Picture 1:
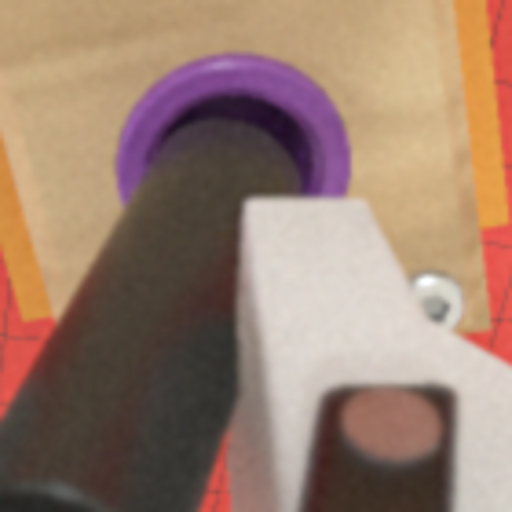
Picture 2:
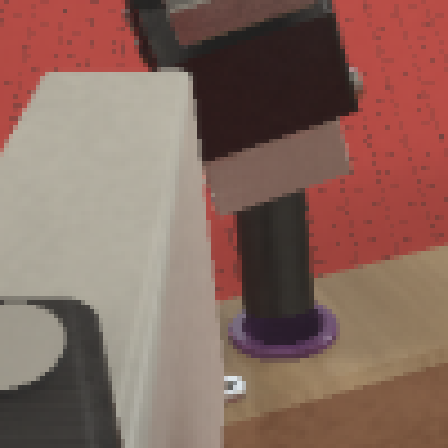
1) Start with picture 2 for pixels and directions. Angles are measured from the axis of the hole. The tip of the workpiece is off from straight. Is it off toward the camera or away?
toward
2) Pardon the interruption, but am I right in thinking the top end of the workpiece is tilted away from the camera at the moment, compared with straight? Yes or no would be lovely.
Yes
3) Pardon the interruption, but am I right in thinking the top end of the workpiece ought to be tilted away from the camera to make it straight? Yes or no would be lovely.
No
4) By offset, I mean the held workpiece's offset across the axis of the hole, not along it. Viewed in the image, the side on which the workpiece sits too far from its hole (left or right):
Left
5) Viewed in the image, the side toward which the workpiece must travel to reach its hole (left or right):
Right
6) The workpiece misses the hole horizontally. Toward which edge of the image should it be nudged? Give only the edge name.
right
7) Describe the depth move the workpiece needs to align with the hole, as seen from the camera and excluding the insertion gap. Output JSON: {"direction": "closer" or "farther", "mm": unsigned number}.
{"direction": "closer", "mm": 0.9}
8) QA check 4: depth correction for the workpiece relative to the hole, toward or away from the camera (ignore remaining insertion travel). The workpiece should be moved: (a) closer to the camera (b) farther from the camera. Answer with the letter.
a
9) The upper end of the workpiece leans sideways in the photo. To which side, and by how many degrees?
Left, 2.1°
